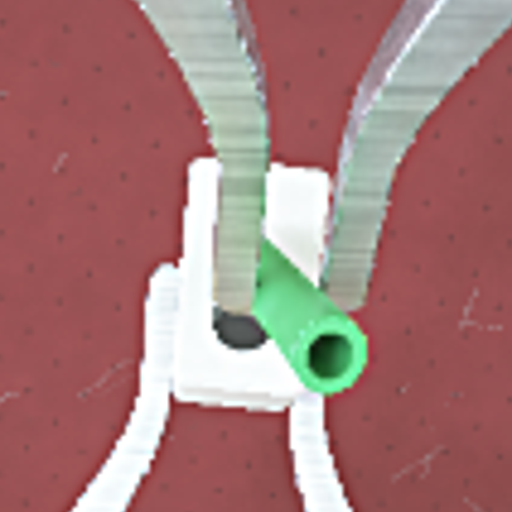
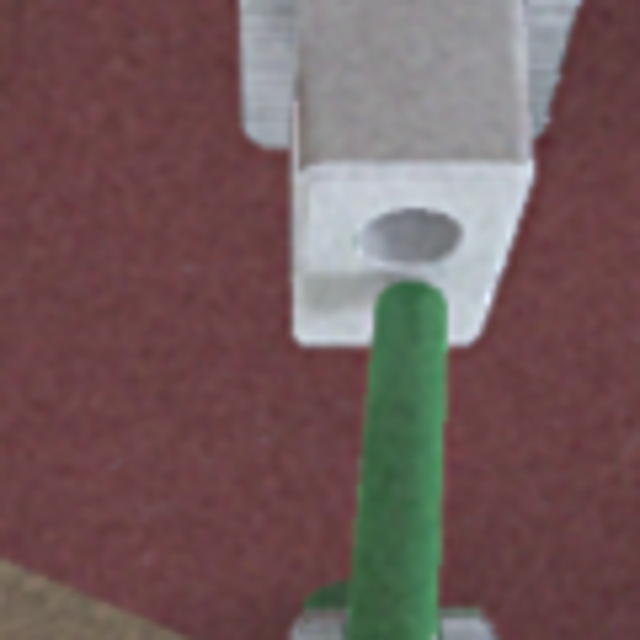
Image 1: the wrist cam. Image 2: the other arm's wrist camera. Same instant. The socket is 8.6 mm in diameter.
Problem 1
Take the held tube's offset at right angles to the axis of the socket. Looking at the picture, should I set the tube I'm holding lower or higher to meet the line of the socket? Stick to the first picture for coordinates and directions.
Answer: lower
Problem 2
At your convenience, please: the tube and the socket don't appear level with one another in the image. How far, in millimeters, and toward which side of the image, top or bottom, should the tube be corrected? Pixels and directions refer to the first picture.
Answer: Toward the bottom, 8 mm
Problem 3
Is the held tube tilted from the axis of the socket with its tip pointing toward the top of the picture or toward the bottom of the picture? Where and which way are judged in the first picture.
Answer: up
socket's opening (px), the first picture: (243, 318)
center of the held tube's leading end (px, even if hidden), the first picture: (244, 253)
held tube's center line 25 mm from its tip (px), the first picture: (273, 288)
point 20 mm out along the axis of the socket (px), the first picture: (254, 288)
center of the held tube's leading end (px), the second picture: (411, 309)
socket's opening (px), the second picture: (409, 240)
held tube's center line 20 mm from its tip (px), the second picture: (400, 477)
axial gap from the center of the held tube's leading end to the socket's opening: 2 mm
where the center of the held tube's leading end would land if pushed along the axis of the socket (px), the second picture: (410, 287)
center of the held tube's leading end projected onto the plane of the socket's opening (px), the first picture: (243, 256)
